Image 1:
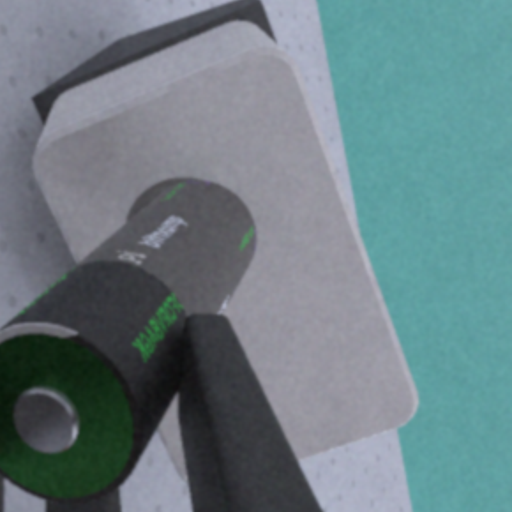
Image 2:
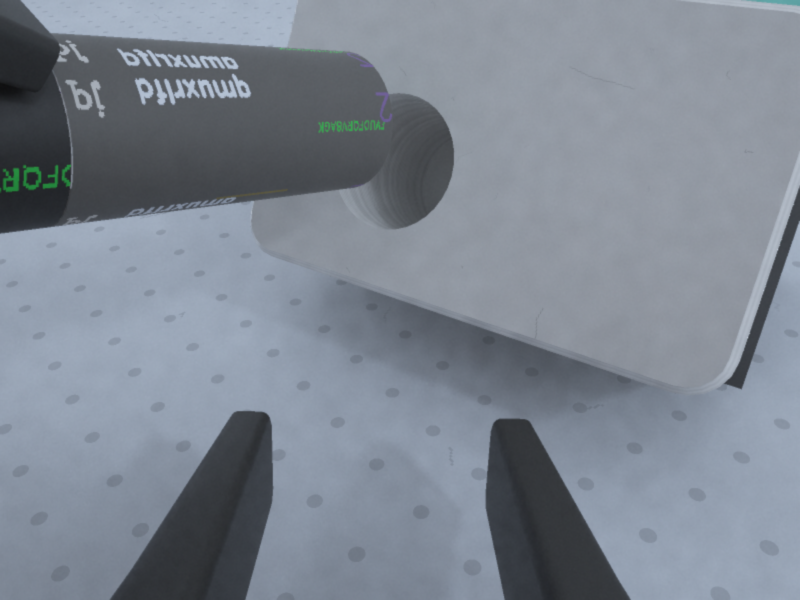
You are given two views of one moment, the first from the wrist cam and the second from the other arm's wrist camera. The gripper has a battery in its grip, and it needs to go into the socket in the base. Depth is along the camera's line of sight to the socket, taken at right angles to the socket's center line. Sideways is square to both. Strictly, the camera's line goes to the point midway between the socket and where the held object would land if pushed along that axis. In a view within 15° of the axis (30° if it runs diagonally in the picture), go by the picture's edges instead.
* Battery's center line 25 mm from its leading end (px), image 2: [210, 126]
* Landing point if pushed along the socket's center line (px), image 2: [382, 135]
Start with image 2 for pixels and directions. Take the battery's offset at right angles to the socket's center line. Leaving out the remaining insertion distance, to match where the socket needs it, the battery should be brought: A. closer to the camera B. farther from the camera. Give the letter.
A
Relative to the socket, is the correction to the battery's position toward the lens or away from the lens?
Toward the lens
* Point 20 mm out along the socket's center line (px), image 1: [189, 274]
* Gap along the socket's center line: 12 mm
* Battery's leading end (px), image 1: [200, 234]
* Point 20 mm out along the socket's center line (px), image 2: [328, 141]
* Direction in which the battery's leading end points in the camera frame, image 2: [0.67, -0.21, 0.71]
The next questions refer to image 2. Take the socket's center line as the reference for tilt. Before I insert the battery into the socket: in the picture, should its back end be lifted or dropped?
Lifted
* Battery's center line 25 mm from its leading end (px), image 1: [163, 278]
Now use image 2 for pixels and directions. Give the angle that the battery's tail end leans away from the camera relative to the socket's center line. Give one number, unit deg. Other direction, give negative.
10
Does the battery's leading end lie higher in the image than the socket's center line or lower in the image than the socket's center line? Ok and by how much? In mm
4 mm higher
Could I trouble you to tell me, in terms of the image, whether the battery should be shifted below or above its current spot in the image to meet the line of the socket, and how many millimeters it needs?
Below, 4 mm
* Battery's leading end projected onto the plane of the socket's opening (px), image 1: [195, 211]
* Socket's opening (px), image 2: [391, 161]
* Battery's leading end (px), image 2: [345, 121]
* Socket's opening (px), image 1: [182, 232]
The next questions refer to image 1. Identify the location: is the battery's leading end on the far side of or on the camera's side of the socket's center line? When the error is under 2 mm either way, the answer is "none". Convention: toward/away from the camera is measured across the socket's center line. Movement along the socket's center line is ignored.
Camera's side
